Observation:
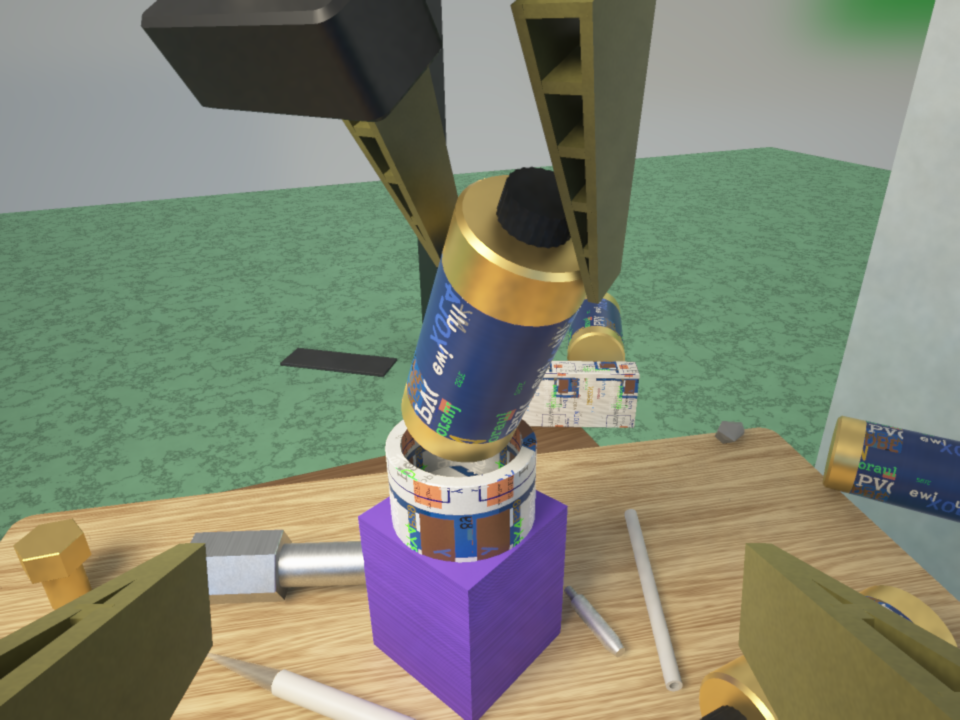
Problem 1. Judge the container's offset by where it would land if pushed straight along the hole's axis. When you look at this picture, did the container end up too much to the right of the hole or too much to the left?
left
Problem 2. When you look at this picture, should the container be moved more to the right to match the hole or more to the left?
right
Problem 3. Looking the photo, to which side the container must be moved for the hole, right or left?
Right
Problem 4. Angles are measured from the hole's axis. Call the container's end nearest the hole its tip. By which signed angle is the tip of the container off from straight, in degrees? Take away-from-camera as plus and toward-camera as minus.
+24°
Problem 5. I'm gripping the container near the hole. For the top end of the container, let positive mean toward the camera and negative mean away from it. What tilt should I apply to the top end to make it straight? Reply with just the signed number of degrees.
-24
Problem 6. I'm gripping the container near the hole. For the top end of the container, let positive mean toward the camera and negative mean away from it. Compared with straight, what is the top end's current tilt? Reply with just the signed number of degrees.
24
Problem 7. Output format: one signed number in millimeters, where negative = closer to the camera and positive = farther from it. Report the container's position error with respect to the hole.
2.4
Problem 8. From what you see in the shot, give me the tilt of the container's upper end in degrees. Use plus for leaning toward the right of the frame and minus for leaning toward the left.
14°
